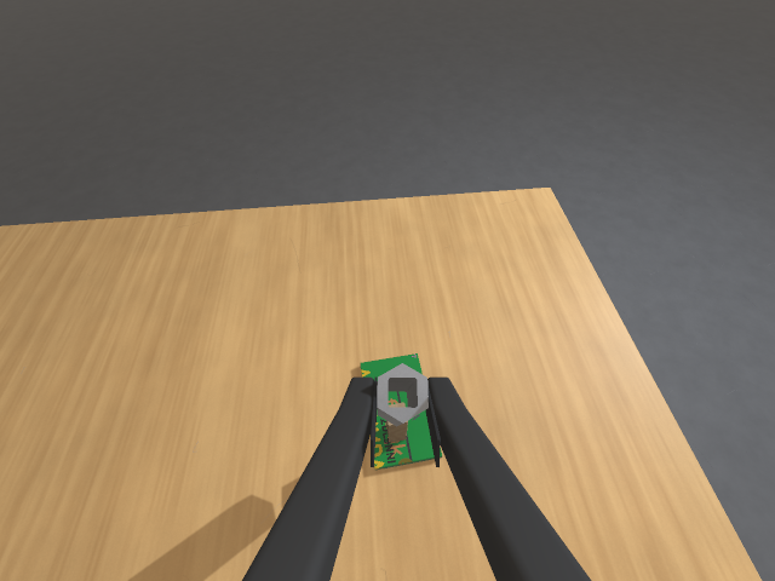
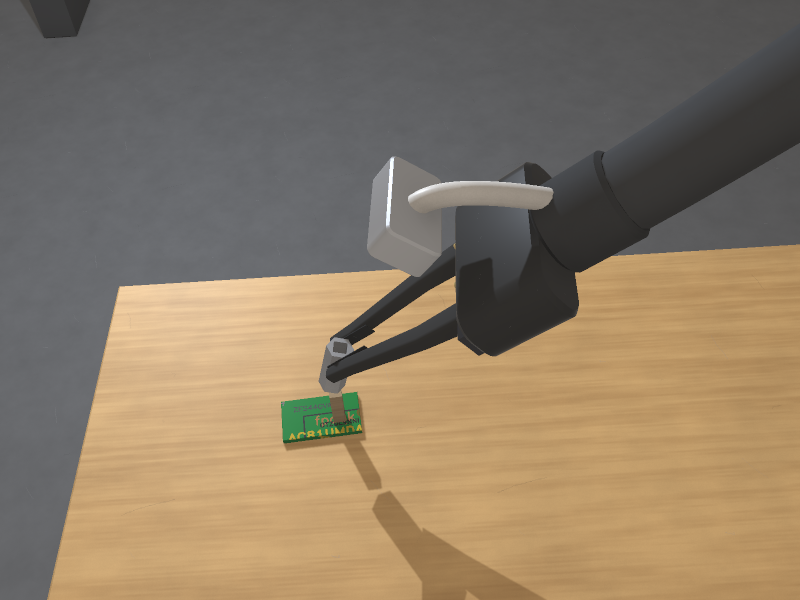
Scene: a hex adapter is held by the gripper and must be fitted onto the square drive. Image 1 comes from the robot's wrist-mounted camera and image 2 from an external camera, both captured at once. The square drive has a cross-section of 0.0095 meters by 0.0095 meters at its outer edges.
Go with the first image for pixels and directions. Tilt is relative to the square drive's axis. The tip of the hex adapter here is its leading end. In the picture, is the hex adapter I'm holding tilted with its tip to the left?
Yes
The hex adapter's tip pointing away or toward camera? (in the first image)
away
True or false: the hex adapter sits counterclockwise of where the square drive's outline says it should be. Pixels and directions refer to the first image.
False.
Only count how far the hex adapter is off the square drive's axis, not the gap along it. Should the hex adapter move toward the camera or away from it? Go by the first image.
toward
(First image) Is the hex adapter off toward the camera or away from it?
away
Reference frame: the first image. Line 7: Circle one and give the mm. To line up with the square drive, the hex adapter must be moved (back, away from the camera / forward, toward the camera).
Forward, toward the camera, 1.5 mm
